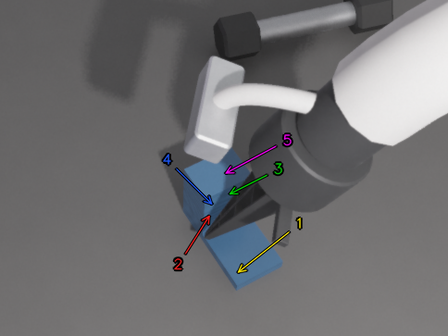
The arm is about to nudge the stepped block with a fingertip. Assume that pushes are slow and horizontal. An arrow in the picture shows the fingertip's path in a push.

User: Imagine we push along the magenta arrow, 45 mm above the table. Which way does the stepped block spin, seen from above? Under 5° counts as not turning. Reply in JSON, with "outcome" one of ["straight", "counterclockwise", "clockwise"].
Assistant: {"outcome": "counterclockwise"}
